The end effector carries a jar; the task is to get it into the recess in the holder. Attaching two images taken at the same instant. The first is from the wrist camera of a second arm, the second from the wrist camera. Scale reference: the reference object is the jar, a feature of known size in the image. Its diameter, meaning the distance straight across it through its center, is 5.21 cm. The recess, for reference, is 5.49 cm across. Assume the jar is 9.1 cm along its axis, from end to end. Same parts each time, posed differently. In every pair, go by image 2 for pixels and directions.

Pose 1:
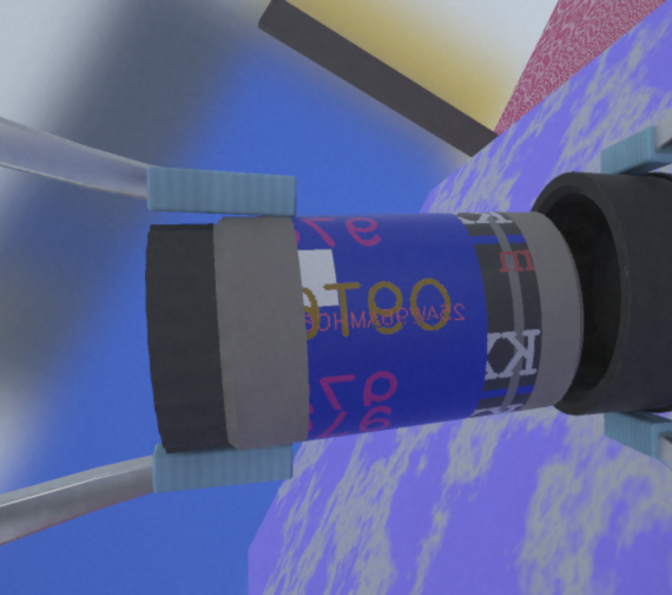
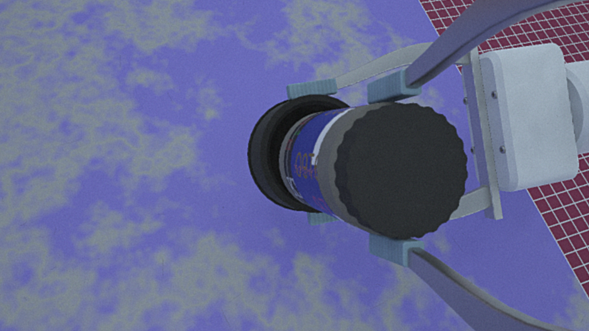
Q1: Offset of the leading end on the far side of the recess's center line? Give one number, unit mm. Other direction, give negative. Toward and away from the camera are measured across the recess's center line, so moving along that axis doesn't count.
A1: +1.0
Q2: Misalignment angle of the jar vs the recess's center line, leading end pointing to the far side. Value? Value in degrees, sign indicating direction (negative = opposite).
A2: 0
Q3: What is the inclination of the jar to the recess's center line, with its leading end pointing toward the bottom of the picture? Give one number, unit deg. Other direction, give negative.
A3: -3
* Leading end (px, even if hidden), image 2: (324, 160)
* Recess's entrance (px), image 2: (318, 153)

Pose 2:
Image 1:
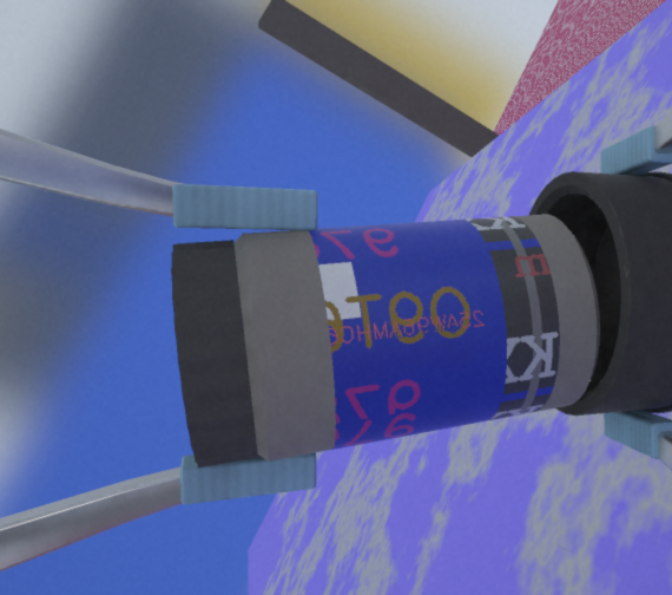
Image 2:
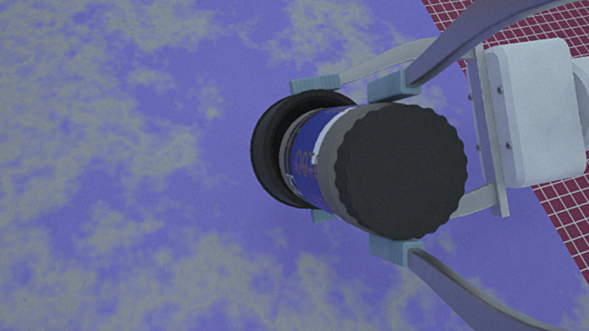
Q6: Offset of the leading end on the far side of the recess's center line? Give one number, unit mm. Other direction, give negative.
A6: +0.2
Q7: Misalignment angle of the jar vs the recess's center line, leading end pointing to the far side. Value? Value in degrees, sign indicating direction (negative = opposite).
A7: +1
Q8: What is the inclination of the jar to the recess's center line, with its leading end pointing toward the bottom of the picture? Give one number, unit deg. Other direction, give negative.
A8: -5
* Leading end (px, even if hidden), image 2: (324, 156)
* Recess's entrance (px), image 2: (322, 149)

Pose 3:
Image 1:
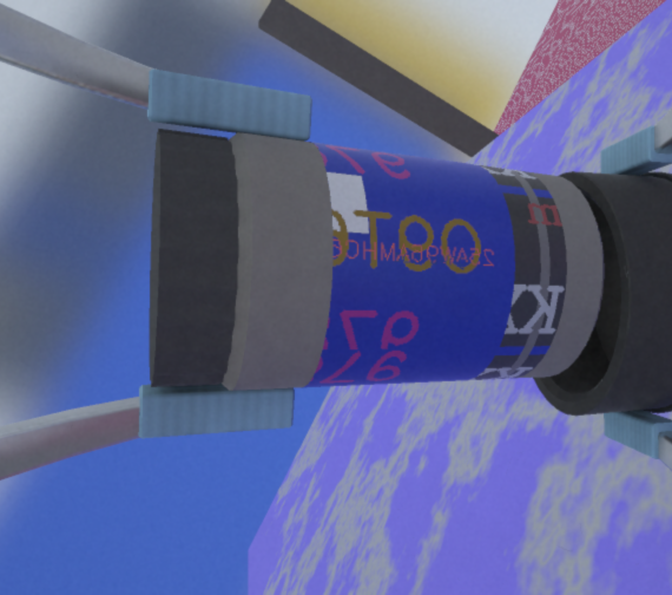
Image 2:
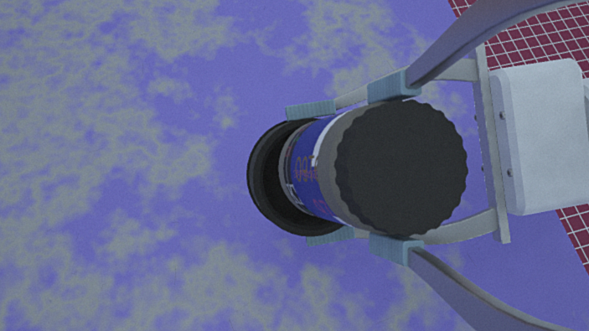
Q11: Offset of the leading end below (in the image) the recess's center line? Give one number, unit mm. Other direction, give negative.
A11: -5.4
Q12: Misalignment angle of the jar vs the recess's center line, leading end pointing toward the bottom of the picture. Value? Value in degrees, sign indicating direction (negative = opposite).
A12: +3
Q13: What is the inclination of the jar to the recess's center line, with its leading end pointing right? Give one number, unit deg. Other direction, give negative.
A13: -6
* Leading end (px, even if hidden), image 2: (324, 168)
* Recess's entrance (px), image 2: (312, 177)

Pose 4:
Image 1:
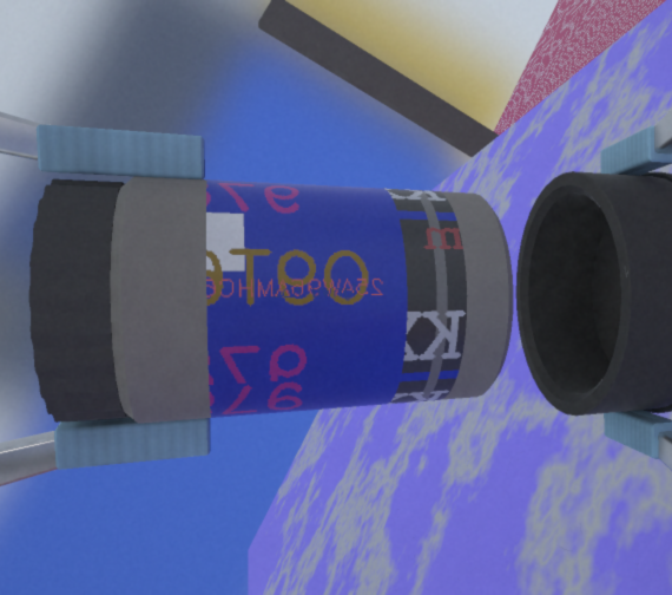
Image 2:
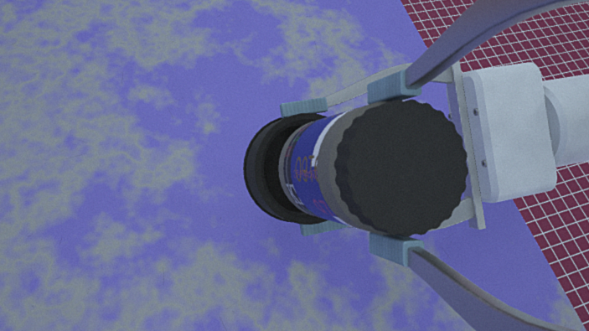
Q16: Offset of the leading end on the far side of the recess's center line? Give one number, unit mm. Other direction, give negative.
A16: 0.0
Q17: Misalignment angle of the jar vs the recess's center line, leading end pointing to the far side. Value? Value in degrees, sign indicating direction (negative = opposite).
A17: 0
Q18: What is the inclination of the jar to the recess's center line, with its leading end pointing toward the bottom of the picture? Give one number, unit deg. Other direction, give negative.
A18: 0
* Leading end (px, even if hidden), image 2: (324, 168)
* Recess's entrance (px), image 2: (309, 168)

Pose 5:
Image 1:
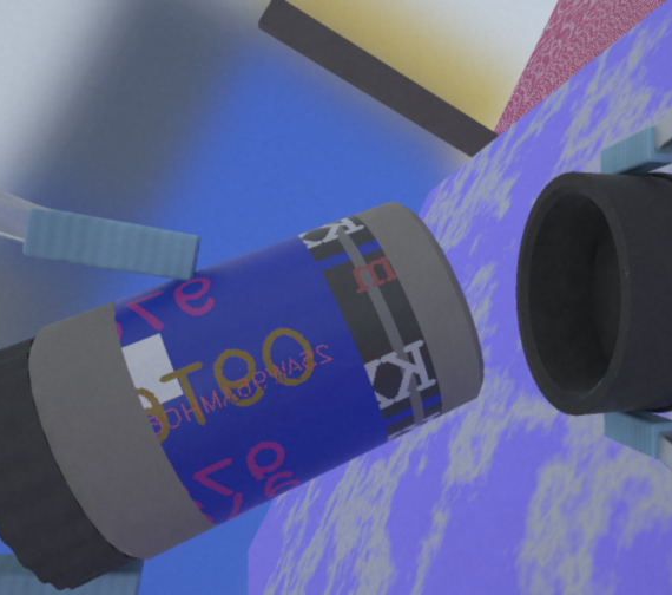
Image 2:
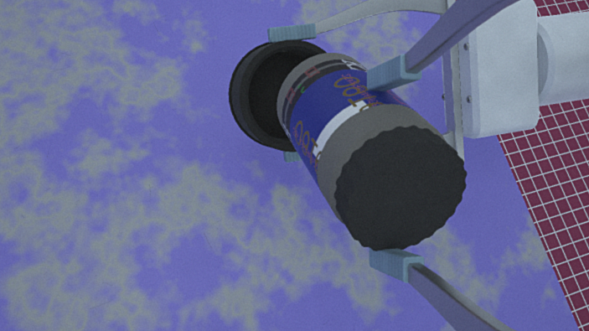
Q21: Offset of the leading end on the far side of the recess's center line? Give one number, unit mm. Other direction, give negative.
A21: +4.4
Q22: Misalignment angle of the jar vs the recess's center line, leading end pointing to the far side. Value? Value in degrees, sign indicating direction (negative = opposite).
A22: -4
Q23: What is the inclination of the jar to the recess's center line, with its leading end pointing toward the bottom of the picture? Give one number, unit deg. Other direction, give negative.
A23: -21
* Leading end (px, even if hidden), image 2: (324, 99)
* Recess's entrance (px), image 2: (294, 96)
